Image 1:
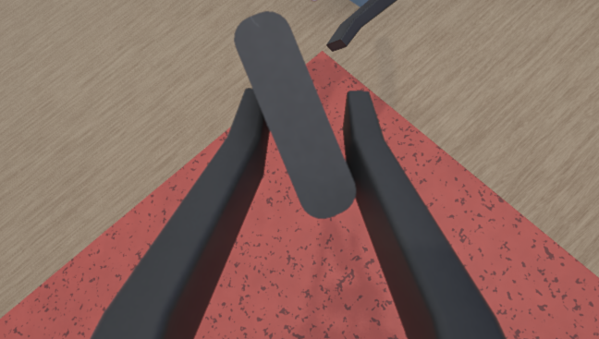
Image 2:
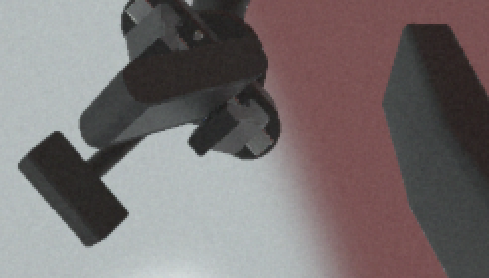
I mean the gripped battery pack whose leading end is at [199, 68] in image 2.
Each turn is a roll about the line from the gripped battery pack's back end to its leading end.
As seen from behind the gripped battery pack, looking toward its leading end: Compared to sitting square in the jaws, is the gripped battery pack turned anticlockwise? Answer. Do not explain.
Yes

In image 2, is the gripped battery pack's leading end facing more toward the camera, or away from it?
Toward

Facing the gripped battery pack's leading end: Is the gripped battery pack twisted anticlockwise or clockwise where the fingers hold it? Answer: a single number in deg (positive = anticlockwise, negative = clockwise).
-24

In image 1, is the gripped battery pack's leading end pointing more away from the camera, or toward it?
Away
